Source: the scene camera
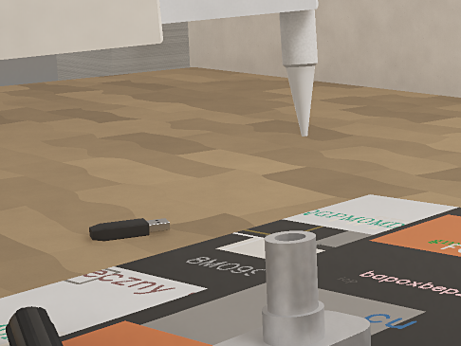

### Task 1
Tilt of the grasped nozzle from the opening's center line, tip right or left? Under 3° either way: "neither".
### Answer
neither
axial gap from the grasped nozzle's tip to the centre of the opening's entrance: 36 mm
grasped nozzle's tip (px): (304, 136)
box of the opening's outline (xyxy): [274, 233, 305, 241]
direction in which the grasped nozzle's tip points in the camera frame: [0.06, 1.00, 0.03]

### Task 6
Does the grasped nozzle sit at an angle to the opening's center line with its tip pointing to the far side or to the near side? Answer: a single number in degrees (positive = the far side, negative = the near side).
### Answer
-4
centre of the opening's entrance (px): (290, 237)
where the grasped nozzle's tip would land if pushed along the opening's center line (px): (308, 234)
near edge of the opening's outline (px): (290, 240)
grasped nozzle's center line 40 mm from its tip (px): (297, 24)
